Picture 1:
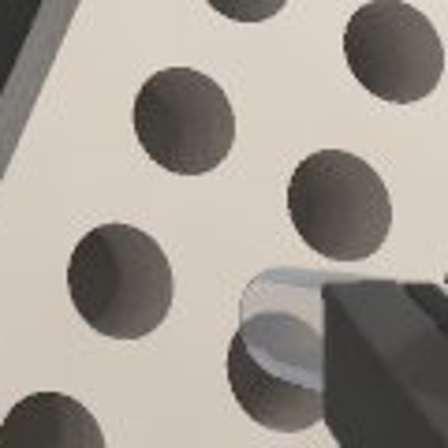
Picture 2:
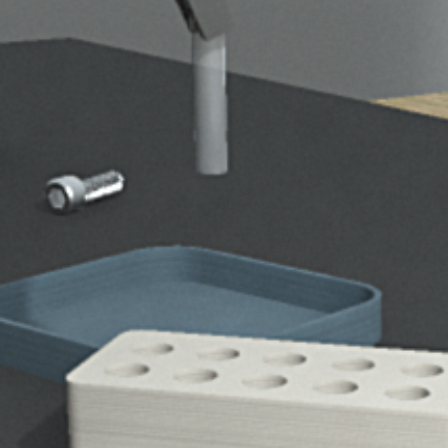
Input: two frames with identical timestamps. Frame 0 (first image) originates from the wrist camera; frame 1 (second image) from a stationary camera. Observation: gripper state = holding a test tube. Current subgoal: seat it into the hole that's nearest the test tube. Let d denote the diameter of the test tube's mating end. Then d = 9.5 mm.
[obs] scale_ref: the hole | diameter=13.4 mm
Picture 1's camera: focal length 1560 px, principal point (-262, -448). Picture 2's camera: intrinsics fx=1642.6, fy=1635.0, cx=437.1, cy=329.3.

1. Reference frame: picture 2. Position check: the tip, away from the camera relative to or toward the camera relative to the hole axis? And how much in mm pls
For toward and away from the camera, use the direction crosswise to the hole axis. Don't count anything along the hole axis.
toward, 1 mm
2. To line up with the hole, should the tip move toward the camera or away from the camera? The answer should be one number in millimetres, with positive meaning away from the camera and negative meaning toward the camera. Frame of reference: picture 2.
1
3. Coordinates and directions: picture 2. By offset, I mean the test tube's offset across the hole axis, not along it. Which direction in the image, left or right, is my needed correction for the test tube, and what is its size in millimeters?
Right, 1 mm
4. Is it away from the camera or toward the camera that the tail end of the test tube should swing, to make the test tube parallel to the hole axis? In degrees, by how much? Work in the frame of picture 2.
away, 0.4°
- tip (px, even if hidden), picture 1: (287, 322)
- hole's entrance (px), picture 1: (120, 280)
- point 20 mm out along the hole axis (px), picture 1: (164, 289)
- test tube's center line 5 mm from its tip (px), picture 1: (307, 326)
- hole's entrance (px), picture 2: (218, 354)
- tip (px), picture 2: (211, 171)
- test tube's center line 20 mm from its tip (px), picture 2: (209, 105)
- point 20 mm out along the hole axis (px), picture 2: (216, 292)
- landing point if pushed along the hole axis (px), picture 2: (215, 354)
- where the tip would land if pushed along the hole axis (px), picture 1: (124, 289)
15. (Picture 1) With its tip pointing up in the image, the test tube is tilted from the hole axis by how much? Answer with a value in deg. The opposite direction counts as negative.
0.2
